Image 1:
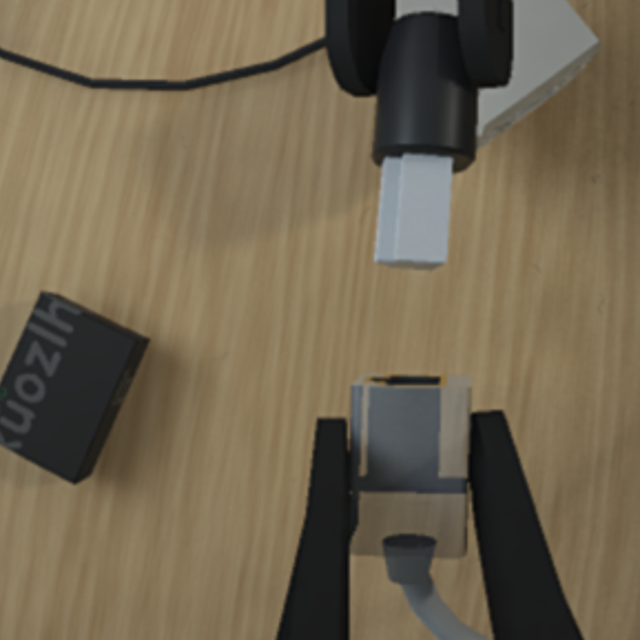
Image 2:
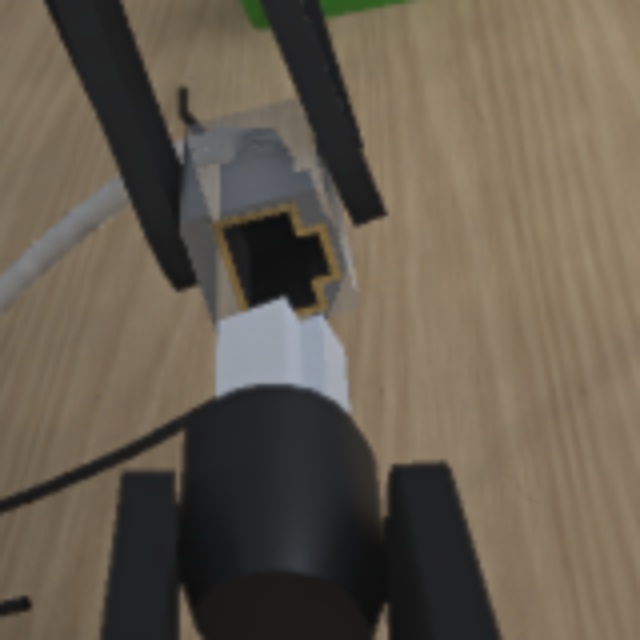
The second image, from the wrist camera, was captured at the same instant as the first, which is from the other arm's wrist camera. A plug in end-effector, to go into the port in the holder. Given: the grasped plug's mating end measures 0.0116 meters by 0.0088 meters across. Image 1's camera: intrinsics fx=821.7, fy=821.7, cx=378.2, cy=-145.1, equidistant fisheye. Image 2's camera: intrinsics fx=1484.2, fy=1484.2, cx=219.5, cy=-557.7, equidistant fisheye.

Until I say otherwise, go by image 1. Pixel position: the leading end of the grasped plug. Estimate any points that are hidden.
x=415, y=266

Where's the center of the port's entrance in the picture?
x=413, y=380

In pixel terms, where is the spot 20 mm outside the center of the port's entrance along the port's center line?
x=416, y=240

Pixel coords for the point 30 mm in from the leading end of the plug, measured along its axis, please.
x=429, y=65

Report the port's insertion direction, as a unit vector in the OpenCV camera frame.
[-0.03, 0.87, -0.50]

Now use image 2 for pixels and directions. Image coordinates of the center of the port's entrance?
x=270, y=266

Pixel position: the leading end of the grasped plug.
x=278, y=351

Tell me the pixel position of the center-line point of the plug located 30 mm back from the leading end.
x=283, y=578

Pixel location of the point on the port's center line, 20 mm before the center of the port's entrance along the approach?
x=278, y=372

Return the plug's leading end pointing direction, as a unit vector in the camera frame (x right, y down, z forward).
[0.02, -0.06, 1.00]

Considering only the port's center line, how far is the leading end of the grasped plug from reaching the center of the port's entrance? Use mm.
16.4 mm

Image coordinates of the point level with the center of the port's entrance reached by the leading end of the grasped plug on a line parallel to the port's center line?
x=271, y=266

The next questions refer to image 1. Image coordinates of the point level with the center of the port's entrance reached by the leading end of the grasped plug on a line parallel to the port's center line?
x=412, y=380

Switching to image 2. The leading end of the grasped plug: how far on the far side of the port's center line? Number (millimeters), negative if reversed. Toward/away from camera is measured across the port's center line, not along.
0.0

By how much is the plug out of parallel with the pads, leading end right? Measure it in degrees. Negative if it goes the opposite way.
2

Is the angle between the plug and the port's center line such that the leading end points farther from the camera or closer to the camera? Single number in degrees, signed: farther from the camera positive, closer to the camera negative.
-5

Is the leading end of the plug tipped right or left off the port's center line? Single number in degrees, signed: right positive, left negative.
2

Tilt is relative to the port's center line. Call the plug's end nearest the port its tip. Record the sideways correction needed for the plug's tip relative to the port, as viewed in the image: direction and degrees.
Left, 2°

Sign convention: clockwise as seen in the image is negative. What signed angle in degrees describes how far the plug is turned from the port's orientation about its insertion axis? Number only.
10

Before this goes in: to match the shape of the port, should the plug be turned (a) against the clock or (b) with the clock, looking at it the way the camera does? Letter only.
b

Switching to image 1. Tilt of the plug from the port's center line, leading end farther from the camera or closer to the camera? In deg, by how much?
closer, 4°

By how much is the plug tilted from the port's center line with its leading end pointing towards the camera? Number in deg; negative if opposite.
4
